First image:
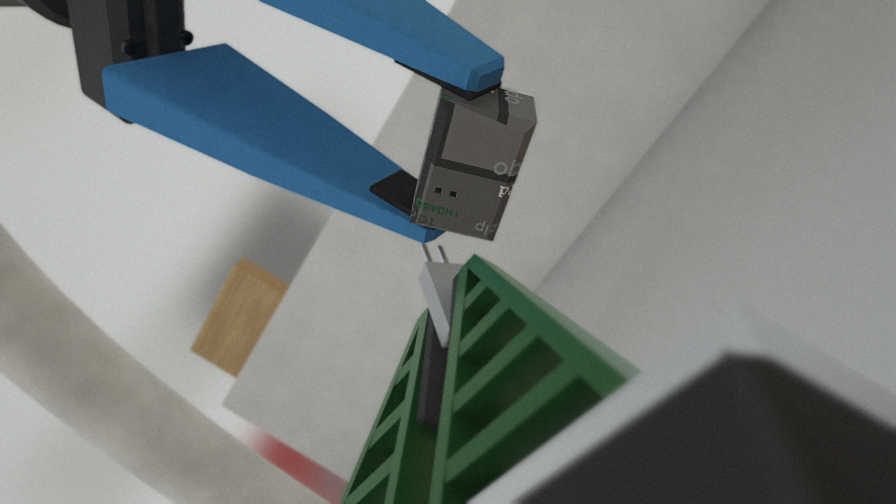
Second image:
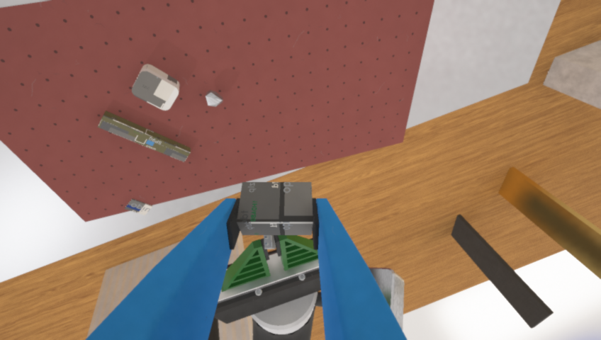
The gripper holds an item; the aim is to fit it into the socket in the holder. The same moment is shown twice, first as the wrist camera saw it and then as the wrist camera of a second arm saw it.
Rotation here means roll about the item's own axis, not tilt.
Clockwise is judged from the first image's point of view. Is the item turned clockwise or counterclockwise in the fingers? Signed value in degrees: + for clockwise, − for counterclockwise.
-13
